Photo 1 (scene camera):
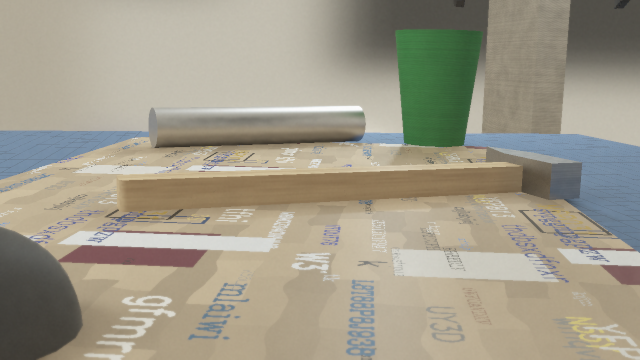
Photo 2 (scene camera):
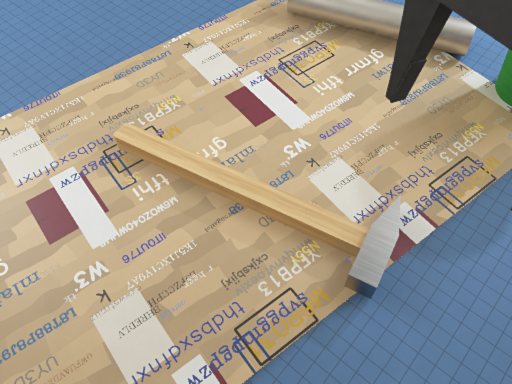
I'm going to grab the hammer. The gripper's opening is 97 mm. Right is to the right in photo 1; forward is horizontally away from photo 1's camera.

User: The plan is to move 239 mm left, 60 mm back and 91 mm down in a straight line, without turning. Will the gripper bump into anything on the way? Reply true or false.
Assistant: false
